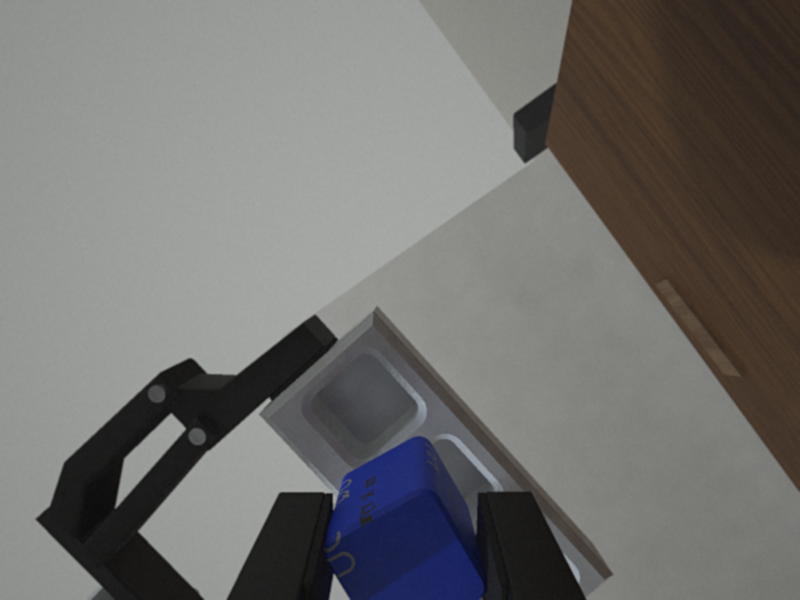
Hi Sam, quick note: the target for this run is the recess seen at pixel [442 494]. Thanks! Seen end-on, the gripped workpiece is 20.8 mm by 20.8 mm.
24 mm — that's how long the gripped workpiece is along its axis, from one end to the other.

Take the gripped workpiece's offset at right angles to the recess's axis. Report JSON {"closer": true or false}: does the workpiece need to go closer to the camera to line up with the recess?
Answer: {"closer": false}
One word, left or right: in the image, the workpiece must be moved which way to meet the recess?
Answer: right
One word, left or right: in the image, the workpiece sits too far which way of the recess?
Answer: left
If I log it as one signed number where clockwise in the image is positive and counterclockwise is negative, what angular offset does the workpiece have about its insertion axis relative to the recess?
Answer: 12°
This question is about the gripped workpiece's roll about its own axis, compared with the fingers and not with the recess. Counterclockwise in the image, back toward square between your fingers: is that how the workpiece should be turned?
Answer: No
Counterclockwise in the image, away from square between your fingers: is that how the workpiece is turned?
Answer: Yes
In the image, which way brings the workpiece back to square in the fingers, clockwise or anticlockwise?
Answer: clockwise
